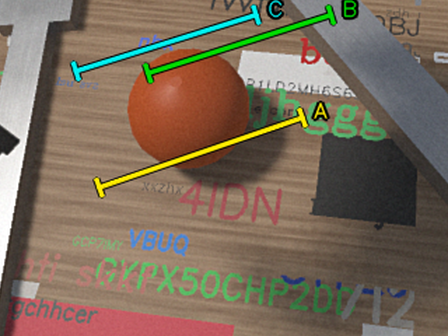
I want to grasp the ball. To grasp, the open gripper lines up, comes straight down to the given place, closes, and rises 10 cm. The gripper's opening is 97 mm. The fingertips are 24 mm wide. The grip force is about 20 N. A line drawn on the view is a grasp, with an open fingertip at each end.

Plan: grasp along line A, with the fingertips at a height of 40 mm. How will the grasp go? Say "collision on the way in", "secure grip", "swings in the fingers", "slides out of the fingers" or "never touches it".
slides out of the fingers
